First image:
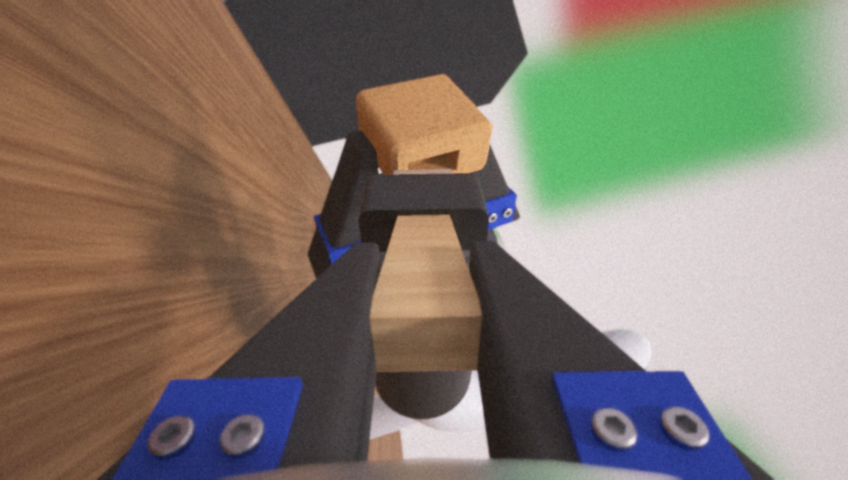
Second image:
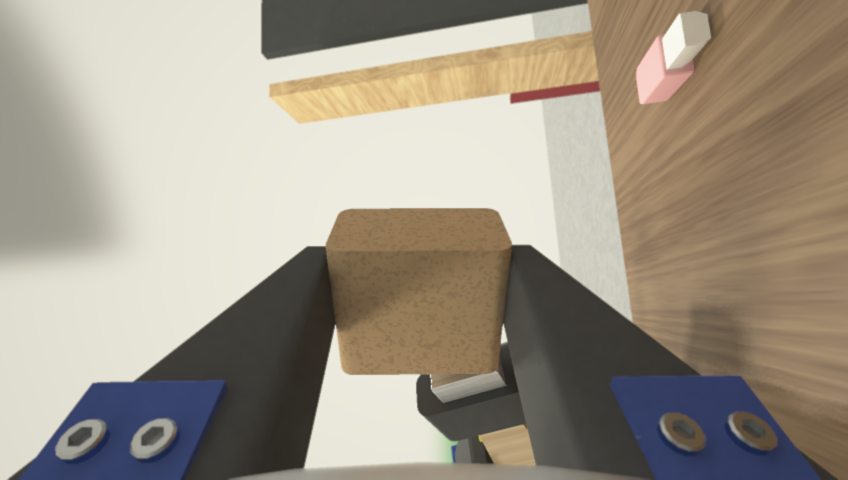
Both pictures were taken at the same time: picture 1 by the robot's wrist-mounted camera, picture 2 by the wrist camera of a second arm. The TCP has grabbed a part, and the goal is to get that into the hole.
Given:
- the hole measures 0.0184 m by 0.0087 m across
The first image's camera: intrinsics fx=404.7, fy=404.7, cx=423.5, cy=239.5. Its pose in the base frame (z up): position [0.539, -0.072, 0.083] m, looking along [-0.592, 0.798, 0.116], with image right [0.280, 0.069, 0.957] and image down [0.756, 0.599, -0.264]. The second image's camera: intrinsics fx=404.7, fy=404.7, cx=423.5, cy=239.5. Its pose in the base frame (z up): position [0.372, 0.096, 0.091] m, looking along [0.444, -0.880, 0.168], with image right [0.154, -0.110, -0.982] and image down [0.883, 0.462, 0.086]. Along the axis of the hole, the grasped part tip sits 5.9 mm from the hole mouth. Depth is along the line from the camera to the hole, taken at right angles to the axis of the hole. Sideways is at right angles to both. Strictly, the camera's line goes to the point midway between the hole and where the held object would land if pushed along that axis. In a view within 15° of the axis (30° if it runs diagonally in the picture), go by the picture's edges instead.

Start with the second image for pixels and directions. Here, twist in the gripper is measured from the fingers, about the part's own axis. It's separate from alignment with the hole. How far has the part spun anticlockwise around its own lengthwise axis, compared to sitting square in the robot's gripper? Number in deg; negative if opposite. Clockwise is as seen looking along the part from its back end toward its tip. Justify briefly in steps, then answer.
Across its tip, its midline runs from [430, 374] to [491, 356]
Square in the fingers, that would run from [430, 374] to [491, 356]
So it's rolled about 0°
Answer: 0
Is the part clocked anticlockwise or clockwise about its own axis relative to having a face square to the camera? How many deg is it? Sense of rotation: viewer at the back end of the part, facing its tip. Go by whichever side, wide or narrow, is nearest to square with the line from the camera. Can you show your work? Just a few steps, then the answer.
Across its tip, its midline runs from [430, 374] to [491, 356]
Square to the camera, that would run from [435, 387] to [485, 345]
So it's rolled about 26° anticlockwise
Answer: anticlockwise, 26 degrees
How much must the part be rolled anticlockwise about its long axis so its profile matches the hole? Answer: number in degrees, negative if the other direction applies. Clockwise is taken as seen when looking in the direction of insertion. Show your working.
Across its tip, its midline runs from [430, 374] to [491, 356]
Matched to the hole, that would run from [430, 374] to [491, 356]
So it's rolled about 0°
Answer: 0
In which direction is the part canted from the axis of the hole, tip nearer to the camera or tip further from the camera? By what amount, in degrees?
nearer, 18 degrees
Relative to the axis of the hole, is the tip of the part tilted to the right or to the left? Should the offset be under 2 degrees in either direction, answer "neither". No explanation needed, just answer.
left
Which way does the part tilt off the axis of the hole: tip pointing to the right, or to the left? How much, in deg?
left, 23 degrees
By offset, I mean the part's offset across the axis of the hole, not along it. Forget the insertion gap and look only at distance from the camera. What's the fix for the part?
Move it toward the camera.
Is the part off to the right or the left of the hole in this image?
The right
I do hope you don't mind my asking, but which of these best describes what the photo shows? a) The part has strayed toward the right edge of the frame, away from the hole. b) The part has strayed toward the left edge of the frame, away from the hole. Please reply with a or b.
a
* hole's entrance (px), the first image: [433, 167]
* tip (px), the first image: [423, 180]
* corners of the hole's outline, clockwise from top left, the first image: [407, 163], [459, 150], [456, 170], [407, 184]
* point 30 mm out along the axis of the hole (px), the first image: [478, 230]
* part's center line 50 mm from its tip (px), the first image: [425, 287]
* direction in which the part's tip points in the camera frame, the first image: [-0.01, -0.58, 0.81]
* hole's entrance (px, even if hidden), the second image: [436, 352]
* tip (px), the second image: [460, 365]
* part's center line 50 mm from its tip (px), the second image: [513, 433]
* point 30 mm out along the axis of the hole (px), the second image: [434, 432]
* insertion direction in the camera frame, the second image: [0.00, -0.89, -0.46]
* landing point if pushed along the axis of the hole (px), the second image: [461, 348]
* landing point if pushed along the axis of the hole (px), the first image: [415, 169]
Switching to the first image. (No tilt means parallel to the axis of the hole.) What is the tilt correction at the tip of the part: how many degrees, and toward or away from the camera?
26° toward the camera
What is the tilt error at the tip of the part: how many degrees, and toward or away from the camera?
26° away from the camera
